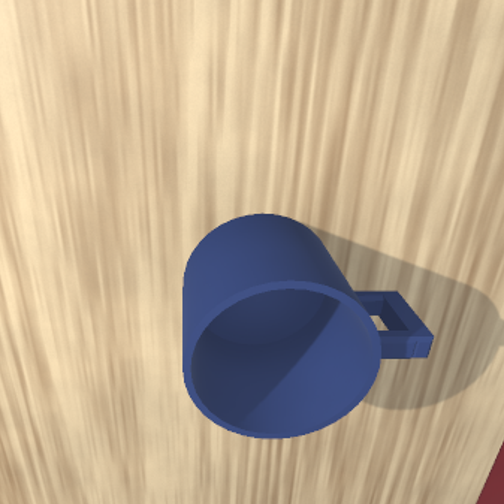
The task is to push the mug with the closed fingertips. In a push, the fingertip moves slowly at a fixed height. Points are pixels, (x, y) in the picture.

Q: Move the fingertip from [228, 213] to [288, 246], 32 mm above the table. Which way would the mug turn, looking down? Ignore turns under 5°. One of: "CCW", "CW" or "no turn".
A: CW

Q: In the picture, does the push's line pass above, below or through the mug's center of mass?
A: Above it

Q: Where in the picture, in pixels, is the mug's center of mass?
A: [276, 313]

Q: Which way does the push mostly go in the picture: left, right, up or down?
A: right
